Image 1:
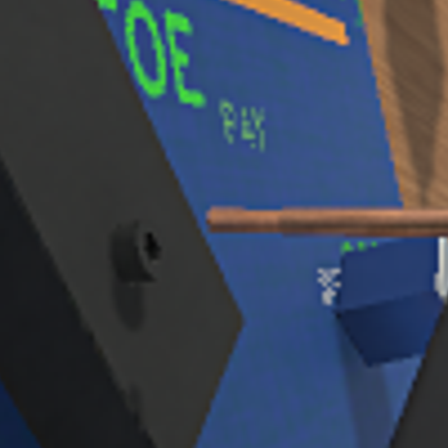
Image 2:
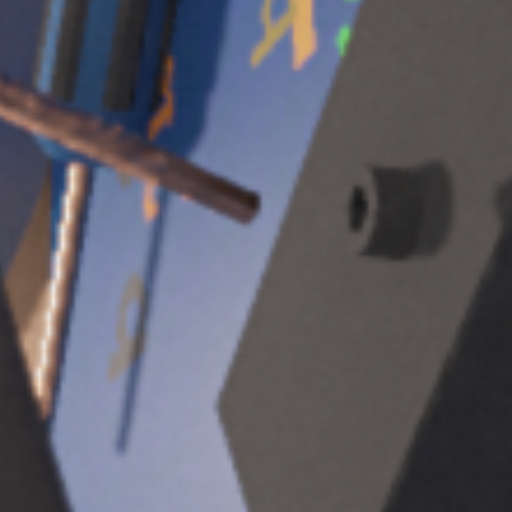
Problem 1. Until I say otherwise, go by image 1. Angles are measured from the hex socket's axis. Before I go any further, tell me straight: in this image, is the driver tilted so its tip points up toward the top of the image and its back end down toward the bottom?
Yes

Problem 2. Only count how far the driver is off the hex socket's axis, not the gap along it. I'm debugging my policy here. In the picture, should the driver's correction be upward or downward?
Downward

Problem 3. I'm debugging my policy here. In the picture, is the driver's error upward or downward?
Upward

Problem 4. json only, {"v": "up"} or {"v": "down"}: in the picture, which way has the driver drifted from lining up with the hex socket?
{"v": "up"}

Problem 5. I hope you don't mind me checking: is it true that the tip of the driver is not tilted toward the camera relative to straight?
No
